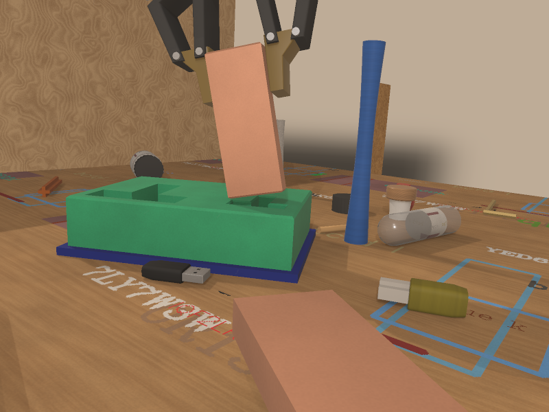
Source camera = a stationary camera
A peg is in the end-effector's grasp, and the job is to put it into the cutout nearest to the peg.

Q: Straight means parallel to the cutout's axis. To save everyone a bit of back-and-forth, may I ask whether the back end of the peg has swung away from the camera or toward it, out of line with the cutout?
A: Away
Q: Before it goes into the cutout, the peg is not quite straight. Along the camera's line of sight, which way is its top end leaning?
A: Away from the camera
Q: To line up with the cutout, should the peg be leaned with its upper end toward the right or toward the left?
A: Its upper end should be leaned toward the right.
